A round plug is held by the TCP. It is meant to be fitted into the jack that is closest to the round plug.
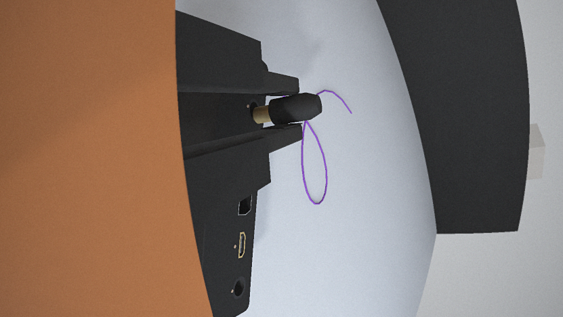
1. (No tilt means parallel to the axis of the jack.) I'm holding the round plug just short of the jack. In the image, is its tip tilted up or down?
Down
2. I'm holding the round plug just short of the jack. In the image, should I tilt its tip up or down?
Up
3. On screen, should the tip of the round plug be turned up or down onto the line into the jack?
up
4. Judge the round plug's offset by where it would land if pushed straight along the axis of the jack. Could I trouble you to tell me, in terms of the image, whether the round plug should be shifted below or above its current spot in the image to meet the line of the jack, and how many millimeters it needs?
Above, 3.6 mm
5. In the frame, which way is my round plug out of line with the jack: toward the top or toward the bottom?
bottom
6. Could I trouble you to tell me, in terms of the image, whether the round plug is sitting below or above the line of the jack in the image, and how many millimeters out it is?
Below, 3.6 mm
